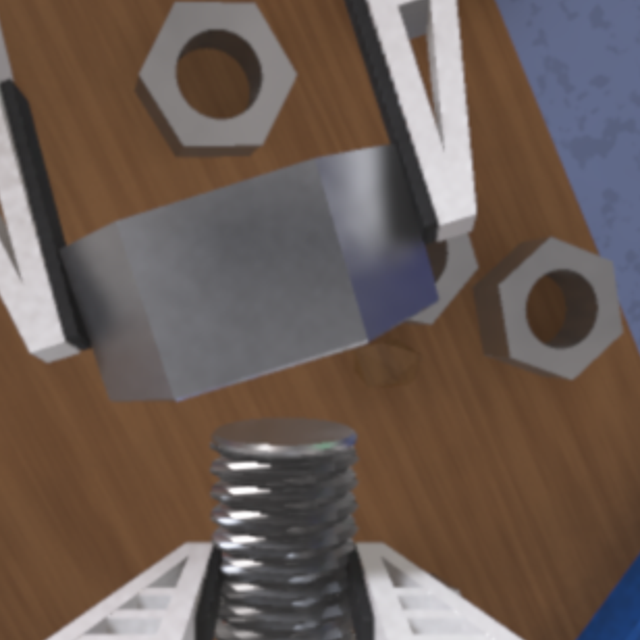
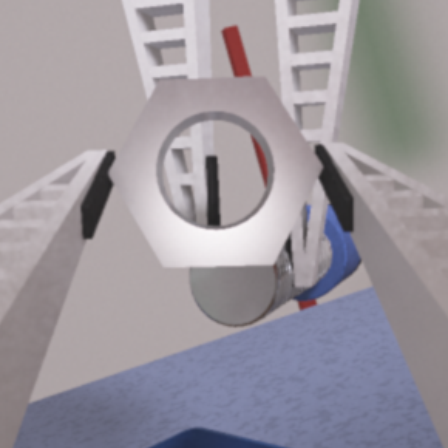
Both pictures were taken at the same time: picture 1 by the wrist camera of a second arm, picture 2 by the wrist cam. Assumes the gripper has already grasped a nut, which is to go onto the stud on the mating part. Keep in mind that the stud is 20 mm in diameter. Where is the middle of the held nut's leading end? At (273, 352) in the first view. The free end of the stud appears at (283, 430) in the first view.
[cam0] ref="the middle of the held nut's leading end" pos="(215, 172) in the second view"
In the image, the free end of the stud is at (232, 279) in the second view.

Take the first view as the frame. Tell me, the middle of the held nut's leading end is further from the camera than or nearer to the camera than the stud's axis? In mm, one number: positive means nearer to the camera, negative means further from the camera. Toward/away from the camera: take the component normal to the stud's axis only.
21.4
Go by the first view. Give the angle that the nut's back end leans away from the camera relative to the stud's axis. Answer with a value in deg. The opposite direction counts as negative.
1
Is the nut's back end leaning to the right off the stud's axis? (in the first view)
no
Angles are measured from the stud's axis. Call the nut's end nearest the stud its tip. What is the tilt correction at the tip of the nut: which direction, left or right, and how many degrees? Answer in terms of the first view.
Left, 17°
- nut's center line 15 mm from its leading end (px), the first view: (231, 215)
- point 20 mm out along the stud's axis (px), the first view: (283, 276)
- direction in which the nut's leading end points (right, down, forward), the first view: [0.29, 0.94, 0.17]
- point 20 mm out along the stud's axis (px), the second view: (201, 290)
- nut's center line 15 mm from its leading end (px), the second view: (215, 170)
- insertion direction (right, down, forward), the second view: [0.33, 0.15, 0.93]
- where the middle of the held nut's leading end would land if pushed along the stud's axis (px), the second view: (233, 174)
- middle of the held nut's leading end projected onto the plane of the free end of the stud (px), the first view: (274, 470)
